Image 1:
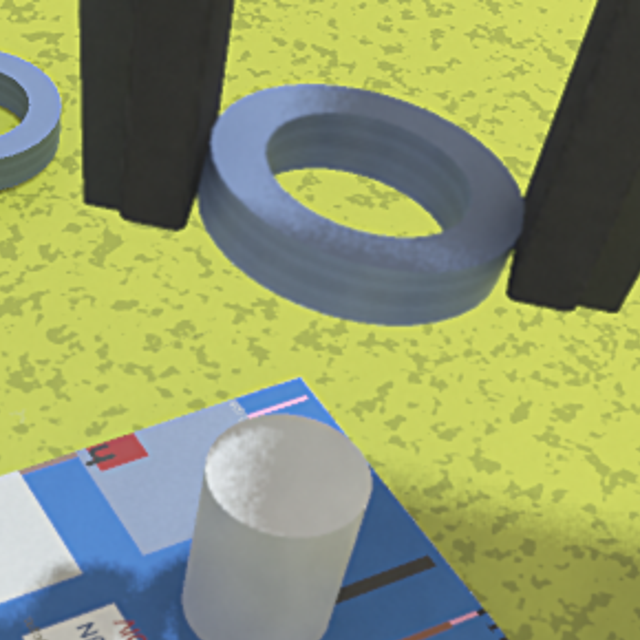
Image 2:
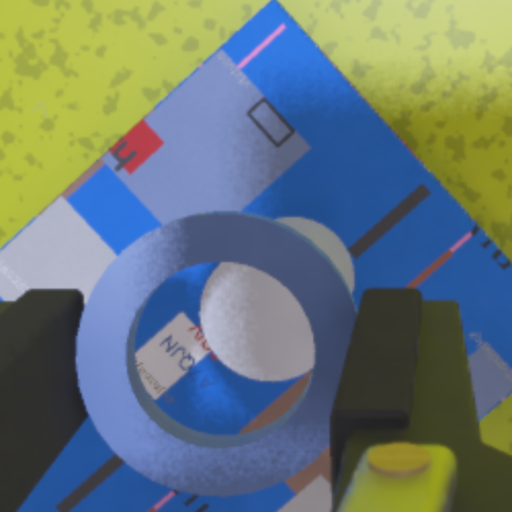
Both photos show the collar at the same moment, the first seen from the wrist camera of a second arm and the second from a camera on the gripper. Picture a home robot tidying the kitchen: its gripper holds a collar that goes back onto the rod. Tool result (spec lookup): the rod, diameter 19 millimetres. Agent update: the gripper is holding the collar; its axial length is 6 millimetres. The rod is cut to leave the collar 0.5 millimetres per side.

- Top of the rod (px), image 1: (288, 473)
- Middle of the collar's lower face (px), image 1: (348, 228)
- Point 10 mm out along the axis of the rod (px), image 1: (305, 408)
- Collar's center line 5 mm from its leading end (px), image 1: (365, 181)
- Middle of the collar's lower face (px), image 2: (226, 346)
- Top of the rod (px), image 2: (269, 313)
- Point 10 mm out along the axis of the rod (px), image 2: (257, 332)
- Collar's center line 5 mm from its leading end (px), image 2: (221, 353)
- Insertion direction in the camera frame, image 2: [0.03, -0.13, 0.99]
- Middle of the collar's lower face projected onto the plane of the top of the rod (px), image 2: (267, 287)
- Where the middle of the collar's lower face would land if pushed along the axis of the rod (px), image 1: (293, 451)

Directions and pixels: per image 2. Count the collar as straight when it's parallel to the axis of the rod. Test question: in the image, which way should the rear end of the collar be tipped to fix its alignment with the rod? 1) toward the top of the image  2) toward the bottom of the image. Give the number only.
2

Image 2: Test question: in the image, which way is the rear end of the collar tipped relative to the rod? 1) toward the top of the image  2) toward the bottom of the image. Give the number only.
1

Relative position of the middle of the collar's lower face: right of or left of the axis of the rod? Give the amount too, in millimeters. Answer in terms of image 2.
0 mm

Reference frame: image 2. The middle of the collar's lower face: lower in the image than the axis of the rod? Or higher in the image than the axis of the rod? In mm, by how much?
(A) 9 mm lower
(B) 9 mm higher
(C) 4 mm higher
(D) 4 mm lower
C

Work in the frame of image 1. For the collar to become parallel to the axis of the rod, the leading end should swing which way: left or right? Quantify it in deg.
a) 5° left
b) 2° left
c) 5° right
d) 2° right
c

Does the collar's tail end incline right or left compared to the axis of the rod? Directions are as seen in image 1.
Right
